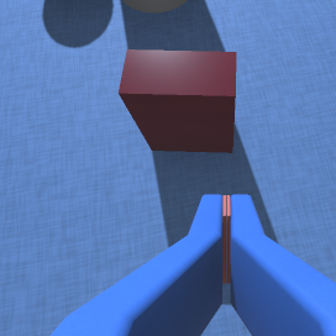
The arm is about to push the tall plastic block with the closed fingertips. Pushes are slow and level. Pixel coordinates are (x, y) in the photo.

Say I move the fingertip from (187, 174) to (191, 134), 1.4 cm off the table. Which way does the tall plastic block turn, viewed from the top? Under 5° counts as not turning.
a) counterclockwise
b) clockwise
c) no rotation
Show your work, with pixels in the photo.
In the photo, it goes mostly up.
The center of mass is at (187, 108). Projected to the push's height, it's at (191, 127).
The push's line passes through the center of mass.
Pushing up, through the center of mass, slides it with almost no turn.
Answer: c
